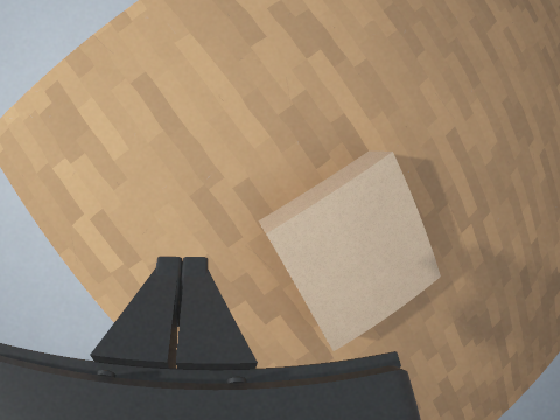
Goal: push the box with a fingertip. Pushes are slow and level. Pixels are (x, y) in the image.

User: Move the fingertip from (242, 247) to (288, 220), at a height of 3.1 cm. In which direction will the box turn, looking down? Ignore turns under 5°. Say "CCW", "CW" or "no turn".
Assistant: CW

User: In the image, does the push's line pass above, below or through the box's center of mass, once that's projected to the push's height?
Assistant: Above it

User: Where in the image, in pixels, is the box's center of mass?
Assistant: (356, 251)

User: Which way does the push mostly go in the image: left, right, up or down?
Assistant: right
